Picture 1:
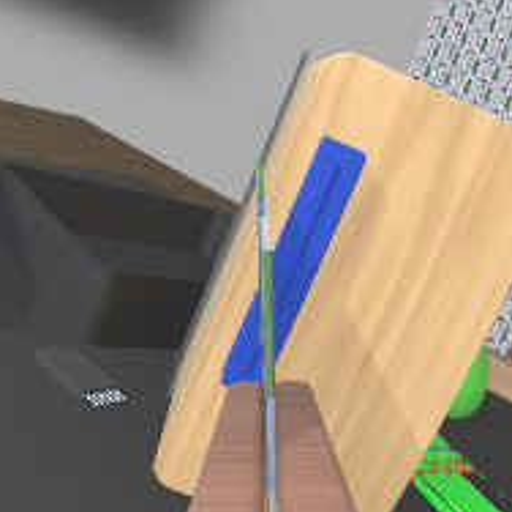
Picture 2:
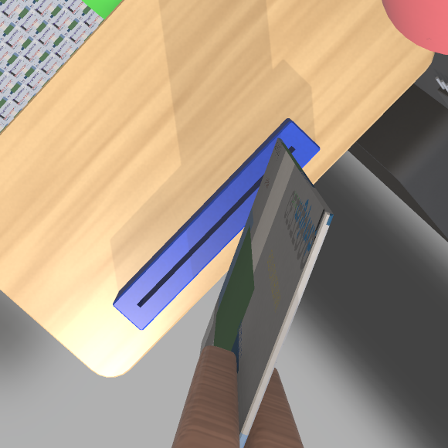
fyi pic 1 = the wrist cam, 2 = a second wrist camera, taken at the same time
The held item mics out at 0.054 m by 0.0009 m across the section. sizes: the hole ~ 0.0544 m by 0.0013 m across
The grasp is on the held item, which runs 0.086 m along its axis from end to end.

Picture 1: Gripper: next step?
Roll the held item 24° clockwise, as seen from its back end. Move the held item 7.0 mm to the right and 1.5 mm further from the camera. Then push it straight in.
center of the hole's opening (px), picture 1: (291, 275)
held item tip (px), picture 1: (260, 271)
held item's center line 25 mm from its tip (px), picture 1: (262, 308)
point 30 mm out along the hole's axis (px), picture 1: (298, 320)
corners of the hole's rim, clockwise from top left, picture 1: (335, 168), (340, 170), (250, 374), (245, 372)
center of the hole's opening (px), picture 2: (214, 228)
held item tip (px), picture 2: (240, 242)
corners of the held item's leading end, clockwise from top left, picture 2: (275, 142), (279, 144), (206, 338), (203, 337)
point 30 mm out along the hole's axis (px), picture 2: (211, 265)
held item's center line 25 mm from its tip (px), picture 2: (240, 273)
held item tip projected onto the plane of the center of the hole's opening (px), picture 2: (240, 242)
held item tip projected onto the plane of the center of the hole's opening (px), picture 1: (260, 271)
